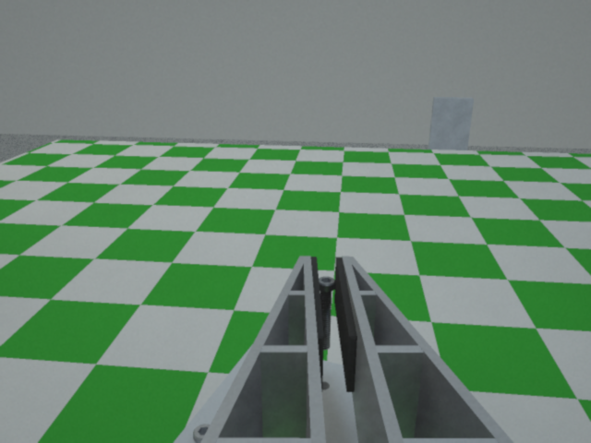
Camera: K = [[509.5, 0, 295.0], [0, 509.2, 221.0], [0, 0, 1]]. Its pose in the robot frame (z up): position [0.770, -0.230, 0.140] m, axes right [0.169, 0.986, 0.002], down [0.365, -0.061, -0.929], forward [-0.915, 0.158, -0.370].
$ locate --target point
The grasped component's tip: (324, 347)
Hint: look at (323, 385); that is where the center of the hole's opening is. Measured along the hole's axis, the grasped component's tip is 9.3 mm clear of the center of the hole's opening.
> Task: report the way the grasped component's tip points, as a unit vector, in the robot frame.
[0.00, 0.00, -1.00]
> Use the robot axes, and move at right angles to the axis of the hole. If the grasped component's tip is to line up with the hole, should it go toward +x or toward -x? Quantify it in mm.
+x, 4 mm
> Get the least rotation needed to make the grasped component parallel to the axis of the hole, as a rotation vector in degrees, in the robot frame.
[0, 0, 0]
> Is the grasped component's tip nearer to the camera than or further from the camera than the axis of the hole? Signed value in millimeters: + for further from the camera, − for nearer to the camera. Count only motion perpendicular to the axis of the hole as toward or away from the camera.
4
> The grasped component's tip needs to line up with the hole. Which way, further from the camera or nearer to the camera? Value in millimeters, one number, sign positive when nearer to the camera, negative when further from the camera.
4
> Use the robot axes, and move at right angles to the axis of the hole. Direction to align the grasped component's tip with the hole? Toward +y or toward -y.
-y
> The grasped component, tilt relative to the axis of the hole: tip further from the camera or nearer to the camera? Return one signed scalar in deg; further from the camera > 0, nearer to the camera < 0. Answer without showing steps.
0
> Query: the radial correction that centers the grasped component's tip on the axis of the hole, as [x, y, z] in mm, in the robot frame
[3.7, -0.9, 0.0]
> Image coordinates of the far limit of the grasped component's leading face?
(324, 343)
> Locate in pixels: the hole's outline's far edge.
(323, 381)
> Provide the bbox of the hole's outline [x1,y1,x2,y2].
[316, 381, 329, 389]
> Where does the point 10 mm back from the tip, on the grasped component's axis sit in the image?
(325, 314)
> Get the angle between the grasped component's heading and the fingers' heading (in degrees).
90°
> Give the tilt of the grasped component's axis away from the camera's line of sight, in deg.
54°
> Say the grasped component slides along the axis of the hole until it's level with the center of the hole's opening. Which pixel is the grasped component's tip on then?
(323, 376)
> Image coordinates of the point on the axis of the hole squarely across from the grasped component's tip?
(324, 356)
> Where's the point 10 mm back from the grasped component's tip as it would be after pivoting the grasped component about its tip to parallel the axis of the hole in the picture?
(325, 313)
